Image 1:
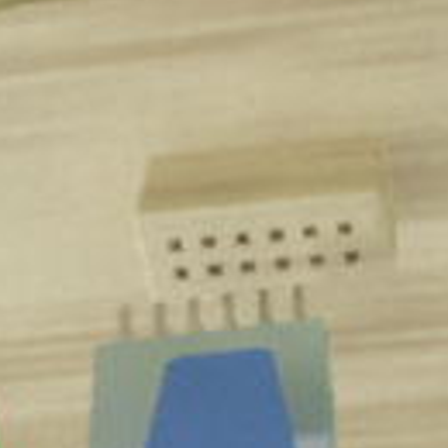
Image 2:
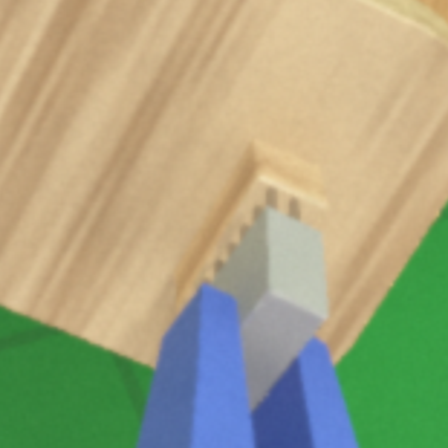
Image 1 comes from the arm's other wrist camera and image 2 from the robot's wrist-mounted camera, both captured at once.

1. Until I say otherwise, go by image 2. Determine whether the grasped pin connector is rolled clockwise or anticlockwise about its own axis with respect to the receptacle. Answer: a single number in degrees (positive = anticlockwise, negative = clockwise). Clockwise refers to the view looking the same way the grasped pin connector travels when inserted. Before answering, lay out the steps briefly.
Across its leading end, its midline runs from (234, 234) to (263, 248)
Matched to the receptacle, that would run from (234, 234) to (263, 247)
So it's rolled about 2° clockwise
Final answer: -2
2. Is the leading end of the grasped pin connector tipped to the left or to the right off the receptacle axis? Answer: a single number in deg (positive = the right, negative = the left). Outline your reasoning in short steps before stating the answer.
Leading end at (249, 241)
10 mm back along its center line: (250, 303)
If it were straight, that would be at (256, 295)
The difference has a component of 6.6 px to the left
At about 10.65 px/mm, that's 6.6 / 10.65 = 0.6 mm
Its tail end leans asin(0.6 / 10) = 3° that way, so its leading end points to the right
Final answer: +3
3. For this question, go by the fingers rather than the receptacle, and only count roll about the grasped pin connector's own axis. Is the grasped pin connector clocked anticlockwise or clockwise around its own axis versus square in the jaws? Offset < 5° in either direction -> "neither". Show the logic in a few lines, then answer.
Across its leading end, its midline runs from (234, 234) to (263, 248)
Square in the fingers, that would run from (235, 234) to (263, 248)
So it's rolled about 1° anticlockwise
Final answer: neither
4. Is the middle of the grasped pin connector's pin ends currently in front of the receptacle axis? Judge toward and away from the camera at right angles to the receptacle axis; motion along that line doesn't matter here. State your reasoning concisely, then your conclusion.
Image 2: leading end at (249, 241), receptacle at (251, 262)
Image 1: leading end at (214, 313), receptacle at (262, 252)
Let g be the gap along the axis, d the offset away from image 2's camera, and s the offset to the right in image 2
s ≈ 0.0 mm
In image 2 it looks -2.1 mm out along the axis: 0.52 g + 0.86 d = -2.1
In image 1 it looks 4.9 mm out along the axis: 0.58 g - 0.63 d - 0.51 s = 4.9
Solving: g = 3.5 mm, d = -4.6 mm
Final answer: Yes
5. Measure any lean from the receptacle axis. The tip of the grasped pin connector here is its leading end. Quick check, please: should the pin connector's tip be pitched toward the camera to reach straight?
No
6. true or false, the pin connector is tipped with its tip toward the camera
true
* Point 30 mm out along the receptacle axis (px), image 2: (274, 441)
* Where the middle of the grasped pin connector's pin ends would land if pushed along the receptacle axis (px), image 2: (246, 223)
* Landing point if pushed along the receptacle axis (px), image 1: (218, 285)
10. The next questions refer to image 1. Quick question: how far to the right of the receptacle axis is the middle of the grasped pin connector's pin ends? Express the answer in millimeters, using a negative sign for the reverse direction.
-2.8
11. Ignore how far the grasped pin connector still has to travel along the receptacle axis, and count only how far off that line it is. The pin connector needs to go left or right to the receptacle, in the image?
Right
